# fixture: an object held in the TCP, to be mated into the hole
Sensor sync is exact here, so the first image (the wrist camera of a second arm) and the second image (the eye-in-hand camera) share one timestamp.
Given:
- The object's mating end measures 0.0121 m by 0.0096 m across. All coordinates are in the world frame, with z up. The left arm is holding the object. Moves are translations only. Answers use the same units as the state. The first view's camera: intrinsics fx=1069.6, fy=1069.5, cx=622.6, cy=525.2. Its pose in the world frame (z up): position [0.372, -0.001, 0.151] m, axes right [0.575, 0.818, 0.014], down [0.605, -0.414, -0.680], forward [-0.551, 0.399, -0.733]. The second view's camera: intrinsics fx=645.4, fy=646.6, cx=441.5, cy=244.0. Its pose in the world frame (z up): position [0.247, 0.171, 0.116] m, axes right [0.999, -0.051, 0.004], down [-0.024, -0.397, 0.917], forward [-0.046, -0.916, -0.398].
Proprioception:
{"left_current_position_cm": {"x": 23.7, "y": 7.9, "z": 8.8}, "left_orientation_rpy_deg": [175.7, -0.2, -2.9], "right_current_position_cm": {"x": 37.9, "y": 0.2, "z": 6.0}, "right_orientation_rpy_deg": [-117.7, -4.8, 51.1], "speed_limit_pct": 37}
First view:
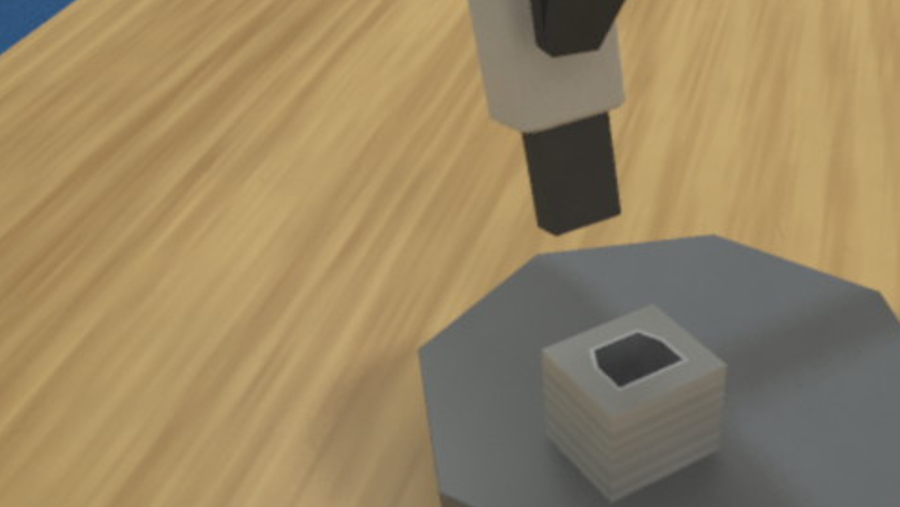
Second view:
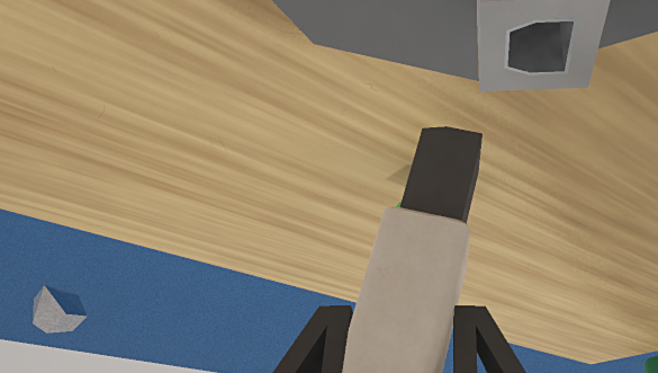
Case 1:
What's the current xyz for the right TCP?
{"x": 37.9, "y": 0.2, "z": 6.0}
